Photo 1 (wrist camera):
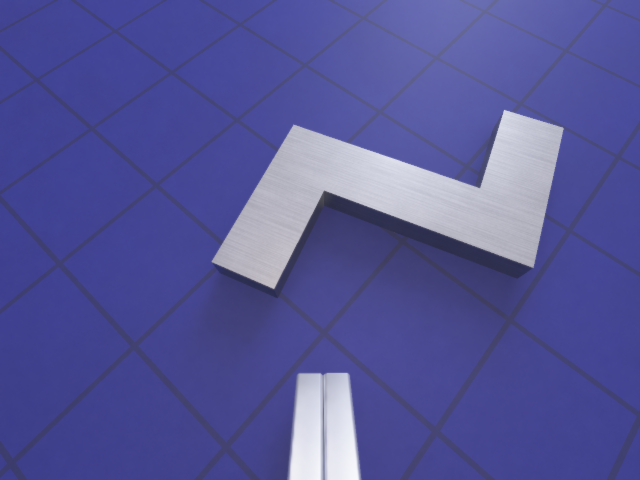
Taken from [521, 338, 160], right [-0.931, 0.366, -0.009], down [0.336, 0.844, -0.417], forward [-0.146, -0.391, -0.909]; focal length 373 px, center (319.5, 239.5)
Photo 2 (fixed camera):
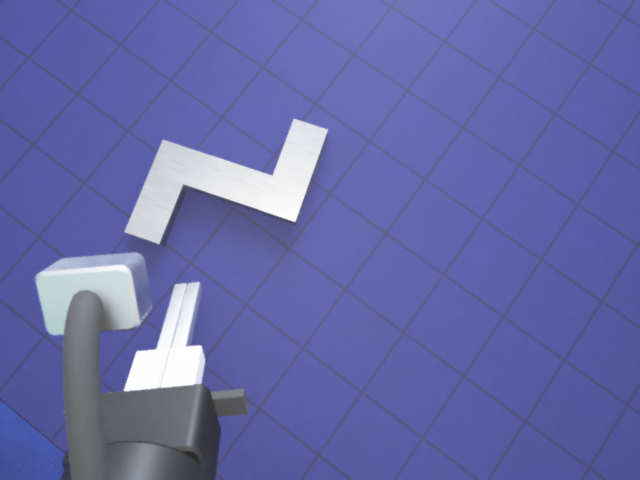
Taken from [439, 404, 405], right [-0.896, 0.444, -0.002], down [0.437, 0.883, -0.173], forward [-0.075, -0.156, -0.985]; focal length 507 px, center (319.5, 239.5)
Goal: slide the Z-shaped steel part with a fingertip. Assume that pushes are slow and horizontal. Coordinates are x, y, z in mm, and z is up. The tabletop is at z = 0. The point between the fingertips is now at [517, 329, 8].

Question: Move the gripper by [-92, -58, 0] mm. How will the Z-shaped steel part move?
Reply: It slides, and turns counterclockwise by about 25° (seen from above).
